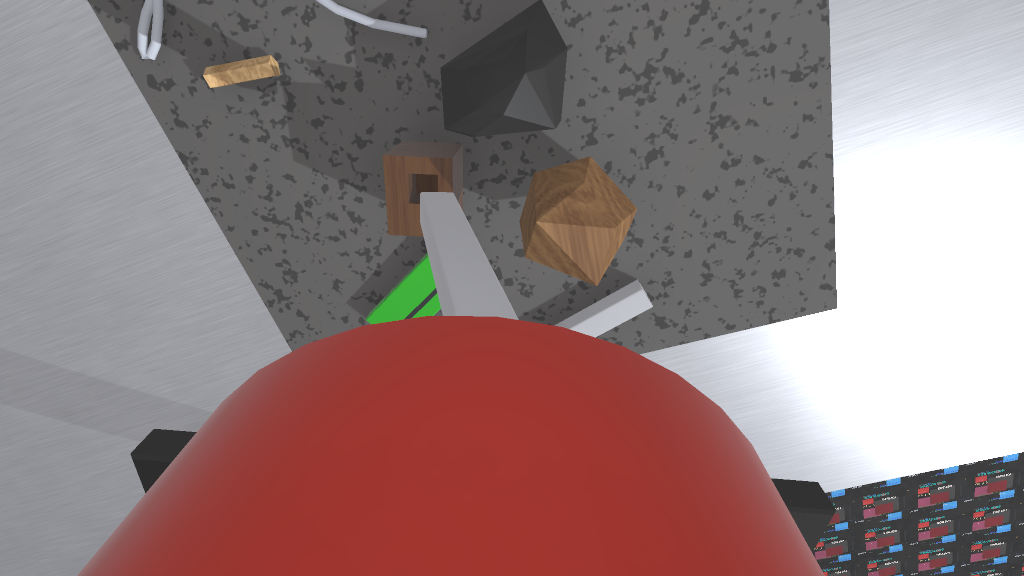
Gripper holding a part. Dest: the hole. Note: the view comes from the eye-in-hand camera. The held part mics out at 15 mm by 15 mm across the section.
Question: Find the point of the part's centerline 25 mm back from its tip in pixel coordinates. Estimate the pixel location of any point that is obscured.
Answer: (443, 226)
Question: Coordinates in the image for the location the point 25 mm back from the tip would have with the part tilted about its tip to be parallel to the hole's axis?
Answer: (426, 226)
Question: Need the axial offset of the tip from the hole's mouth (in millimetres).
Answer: 30
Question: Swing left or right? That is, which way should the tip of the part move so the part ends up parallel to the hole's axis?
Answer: Right
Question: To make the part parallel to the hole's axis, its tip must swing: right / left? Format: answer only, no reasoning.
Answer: Right
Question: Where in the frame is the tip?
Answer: (437, 208)
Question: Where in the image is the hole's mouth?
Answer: (423, 189)
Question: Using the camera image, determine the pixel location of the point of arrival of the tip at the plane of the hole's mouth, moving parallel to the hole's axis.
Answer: (446, 191)
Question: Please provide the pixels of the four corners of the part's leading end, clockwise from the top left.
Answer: (420, 191), (454, 192), (453, 224), (420, 224)
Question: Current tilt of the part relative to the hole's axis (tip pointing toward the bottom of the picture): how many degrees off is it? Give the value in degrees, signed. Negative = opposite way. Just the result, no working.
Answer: -1
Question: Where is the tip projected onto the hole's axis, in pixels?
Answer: (410, 205)
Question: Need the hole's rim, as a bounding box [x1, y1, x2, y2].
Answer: [407, 173, 438, 204]
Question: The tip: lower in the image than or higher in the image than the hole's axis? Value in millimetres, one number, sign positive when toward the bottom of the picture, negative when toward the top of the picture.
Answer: 1
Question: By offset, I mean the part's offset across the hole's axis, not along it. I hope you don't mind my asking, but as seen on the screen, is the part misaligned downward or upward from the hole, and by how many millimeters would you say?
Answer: Downward, 1 mm
